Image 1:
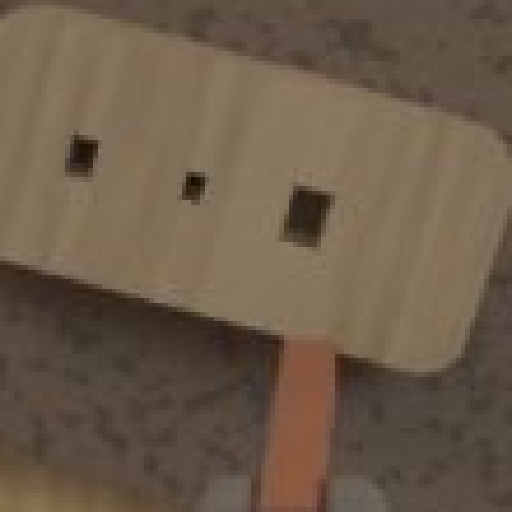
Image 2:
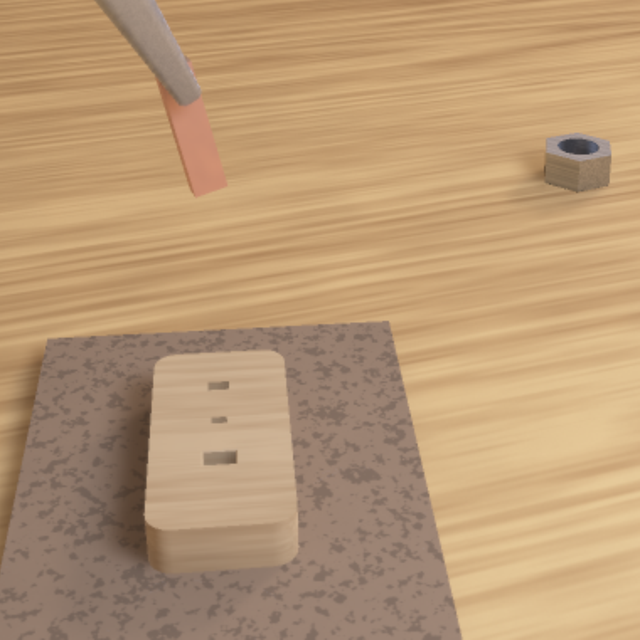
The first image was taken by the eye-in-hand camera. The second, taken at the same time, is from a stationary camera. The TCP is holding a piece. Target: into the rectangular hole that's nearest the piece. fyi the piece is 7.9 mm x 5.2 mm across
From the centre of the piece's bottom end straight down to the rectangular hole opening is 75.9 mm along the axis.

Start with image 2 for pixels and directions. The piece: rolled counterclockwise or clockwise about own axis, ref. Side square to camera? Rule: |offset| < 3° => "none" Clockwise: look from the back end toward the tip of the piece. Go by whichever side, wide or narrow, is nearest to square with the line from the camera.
Counterclockwise
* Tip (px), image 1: [309, 372]
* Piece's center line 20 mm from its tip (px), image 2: [185, 109]
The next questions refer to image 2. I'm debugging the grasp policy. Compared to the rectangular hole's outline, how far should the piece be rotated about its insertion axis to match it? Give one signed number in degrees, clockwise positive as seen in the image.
15°
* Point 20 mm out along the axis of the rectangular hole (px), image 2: [215, 391]
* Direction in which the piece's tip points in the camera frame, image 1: [0.09, -0.54, 0.84]
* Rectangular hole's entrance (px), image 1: [305, 218]
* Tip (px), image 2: [209, 188]
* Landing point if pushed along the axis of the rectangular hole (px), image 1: [307, 211]
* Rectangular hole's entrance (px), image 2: [219, 457]
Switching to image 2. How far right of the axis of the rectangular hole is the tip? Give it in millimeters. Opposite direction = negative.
1
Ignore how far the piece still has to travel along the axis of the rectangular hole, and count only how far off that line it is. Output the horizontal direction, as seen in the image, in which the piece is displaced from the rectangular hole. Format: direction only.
right
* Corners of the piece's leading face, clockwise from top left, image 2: [190, 190], [222, 178], [228, 186], [195, 197]
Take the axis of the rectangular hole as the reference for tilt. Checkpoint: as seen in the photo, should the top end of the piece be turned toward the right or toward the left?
right
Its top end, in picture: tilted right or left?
left
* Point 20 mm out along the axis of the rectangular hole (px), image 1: [306, 252]
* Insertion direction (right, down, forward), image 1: [0.03, -0.36, 0.93]
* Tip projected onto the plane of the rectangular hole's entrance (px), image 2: [223, 456]
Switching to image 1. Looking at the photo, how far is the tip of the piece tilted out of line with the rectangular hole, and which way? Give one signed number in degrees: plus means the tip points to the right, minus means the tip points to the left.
4°
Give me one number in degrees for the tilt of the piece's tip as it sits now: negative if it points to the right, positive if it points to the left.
-4°
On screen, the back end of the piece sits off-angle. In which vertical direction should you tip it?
Up
